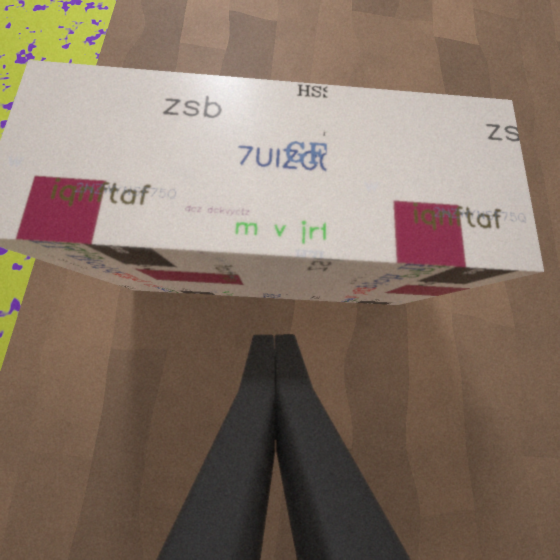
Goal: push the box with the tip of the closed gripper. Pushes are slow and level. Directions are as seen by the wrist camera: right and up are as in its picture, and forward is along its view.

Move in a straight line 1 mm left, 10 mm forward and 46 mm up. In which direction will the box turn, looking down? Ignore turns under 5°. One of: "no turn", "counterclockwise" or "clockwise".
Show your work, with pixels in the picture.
The push goes from [274, 362] to [272, 243].
In the picture, it goes mostly up.
The center of mass is at [271, 221]. Projected to the push's height, it's at [270, 234].
The push's line passes through the center of mass.
Pushing up, through the center of mass, slides it with almost no turn.
Answer: no turn
